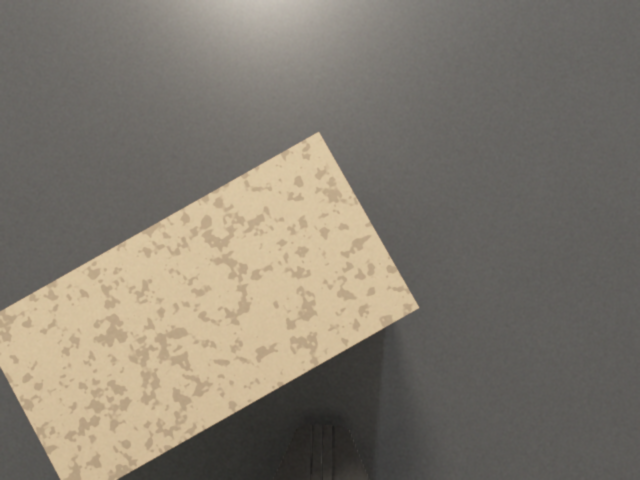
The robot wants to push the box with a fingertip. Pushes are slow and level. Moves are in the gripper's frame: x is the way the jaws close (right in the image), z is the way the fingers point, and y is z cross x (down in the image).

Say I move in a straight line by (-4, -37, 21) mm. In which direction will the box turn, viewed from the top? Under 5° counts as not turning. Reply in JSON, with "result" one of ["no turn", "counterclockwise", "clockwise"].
{"result": "counterclockwise"}
